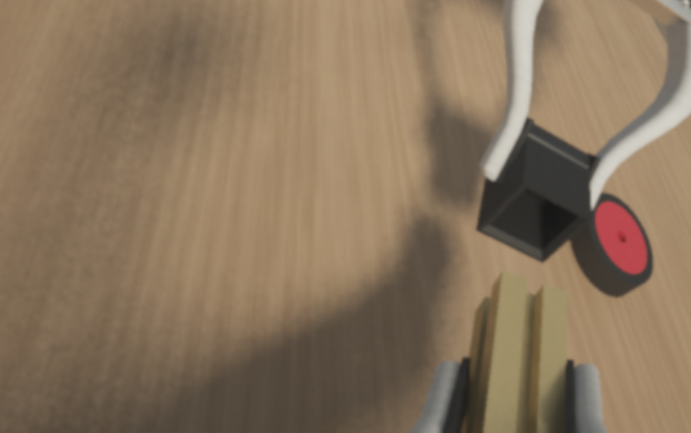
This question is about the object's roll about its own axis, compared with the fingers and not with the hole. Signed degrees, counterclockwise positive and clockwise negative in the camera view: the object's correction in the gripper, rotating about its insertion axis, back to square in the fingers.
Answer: 25°
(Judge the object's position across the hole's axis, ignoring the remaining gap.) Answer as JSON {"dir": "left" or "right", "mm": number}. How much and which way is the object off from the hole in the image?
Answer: {"dir": "left", "mm": 2.2}
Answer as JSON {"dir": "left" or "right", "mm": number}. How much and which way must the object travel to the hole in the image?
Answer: {"dir": "right", "mm": 2.2}
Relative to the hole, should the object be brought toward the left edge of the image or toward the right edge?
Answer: It should be brought toward the right edge.
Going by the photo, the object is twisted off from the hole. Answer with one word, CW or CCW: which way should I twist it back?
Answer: CW
